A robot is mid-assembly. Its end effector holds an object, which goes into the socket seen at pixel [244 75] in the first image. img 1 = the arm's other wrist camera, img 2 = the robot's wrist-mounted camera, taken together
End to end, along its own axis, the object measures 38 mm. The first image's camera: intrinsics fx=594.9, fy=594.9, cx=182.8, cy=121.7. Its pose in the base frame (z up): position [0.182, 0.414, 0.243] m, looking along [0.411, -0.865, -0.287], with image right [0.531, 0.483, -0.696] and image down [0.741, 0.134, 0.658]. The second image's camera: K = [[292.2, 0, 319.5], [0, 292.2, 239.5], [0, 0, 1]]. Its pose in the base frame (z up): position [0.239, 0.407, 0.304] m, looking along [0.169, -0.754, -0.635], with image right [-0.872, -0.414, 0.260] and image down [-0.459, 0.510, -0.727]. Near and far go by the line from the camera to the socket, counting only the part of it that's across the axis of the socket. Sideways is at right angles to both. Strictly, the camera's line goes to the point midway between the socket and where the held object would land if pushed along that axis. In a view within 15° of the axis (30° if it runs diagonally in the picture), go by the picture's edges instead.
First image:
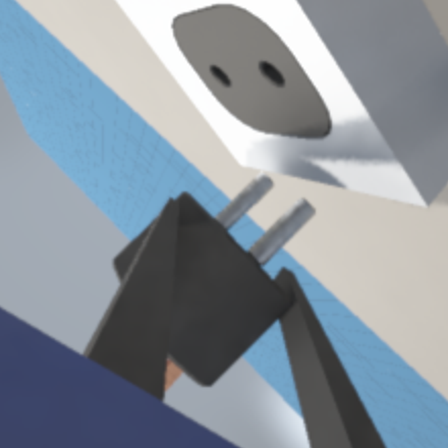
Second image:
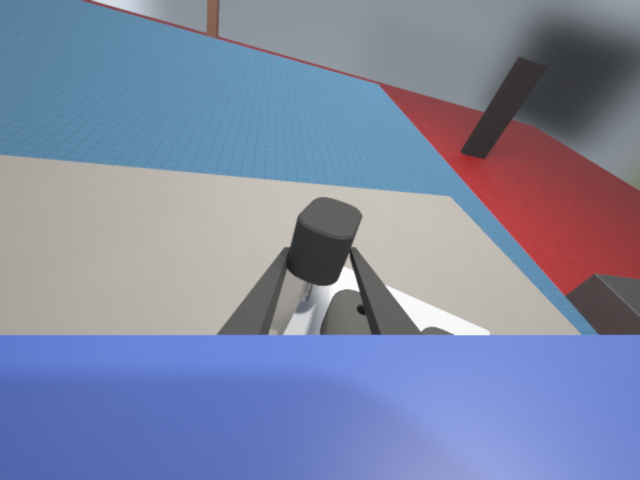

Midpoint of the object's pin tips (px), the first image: (287, 190)
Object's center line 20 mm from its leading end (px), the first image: (219, 257)
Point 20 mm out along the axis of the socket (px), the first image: (170, 145)
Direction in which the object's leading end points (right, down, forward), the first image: [0.72, -0.68, 0.09]
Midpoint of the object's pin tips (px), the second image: (310, 287)
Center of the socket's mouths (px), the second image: (358, 325)
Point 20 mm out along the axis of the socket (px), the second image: (375, 299)
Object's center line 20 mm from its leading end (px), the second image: (321, 251)
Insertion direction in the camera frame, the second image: [-0.26, 0.73, 0.64]
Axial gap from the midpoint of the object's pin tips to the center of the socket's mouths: 4.9 mm
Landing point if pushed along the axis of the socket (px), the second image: (307, 293)
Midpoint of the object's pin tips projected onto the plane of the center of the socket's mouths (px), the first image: (302, 174)
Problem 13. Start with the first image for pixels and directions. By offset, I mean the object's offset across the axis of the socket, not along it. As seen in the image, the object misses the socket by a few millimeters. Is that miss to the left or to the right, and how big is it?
To the right, 22.3 mm
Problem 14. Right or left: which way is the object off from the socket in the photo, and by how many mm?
Right, 22.3 mm
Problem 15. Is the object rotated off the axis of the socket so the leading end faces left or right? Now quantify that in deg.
1° right
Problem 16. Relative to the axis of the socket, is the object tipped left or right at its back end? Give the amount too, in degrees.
1° left
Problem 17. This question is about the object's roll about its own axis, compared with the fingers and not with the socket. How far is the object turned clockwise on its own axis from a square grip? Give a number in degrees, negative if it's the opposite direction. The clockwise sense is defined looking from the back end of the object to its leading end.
16
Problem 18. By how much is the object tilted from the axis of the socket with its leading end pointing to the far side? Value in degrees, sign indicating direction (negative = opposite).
-12
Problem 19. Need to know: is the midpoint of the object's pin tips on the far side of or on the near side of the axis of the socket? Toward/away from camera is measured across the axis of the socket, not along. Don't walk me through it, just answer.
Far side
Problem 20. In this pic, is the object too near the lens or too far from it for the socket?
Too far
